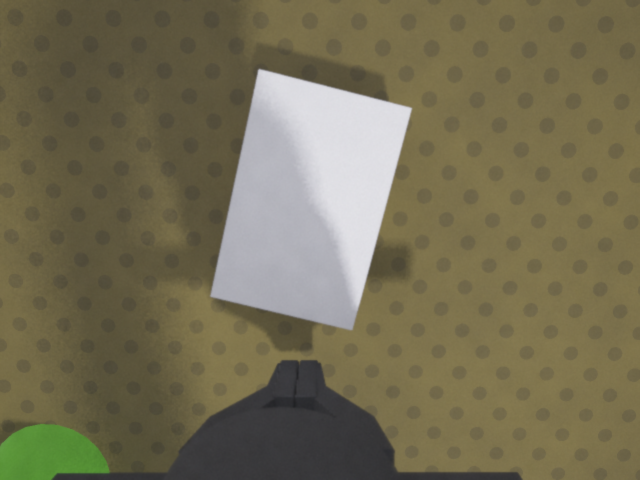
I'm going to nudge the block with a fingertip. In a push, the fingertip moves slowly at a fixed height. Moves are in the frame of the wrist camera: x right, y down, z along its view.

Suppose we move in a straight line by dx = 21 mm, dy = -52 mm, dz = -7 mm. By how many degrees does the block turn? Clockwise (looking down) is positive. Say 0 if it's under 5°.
-21

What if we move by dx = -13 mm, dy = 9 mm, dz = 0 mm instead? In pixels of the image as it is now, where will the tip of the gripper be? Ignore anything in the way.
[268, 406]

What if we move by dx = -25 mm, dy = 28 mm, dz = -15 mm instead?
[233, 471]
